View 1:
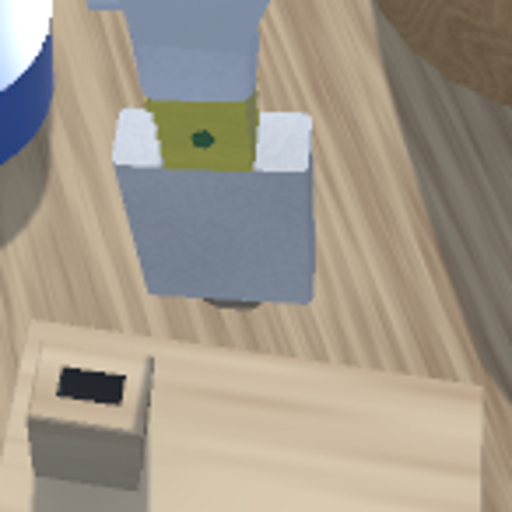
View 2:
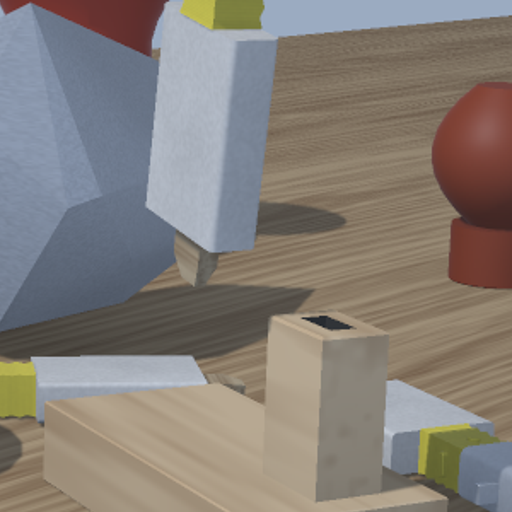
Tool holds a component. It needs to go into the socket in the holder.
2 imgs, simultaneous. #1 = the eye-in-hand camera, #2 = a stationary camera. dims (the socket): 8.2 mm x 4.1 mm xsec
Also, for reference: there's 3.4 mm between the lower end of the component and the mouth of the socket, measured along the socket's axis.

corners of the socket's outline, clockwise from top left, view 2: (300, 317), (325, 315), (356, 328), (330, 330)
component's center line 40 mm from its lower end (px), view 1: (209, 123)
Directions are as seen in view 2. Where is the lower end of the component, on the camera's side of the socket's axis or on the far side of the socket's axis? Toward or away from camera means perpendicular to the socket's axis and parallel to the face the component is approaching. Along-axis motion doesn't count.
far side
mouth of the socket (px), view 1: (91, 386)
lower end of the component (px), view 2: (193, 281)
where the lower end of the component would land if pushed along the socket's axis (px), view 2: (192, 305)
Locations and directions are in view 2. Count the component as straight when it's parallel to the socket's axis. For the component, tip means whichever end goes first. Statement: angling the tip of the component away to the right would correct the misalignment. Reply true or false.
true
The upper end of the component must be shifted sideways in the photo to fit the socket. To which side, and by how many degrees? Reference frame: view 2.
Left, 4°
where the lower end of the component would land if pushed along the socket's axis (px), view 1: (232, 314)
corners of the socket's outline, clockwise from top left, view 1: (61, 366), (126, 375), (121, 406), (56, 396)
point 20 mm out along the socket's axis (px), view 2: (335, 178)
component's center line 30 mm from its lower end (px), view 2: (214, 73)
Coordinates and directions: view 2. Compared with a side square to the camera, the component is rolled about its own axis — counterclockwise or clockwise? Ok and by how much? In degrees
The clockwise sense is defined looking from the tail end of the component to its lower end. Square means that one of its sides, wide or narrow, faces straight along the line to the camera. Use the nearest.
counterclockwise, 30°
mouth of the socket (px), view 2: (328, 323)
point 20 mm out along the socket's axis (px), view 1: (90, 318)
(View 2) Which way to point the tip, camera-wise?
Toward the camera.
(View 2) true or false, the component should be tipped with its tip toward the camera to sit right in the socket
true
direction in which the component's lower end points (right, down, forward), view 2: [-0.11, 0.91, 0.39]
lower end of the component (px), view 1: (235, 303)
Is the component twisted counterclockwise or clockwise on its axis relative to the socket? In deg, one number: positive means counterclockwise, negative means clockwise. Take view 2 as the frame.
1
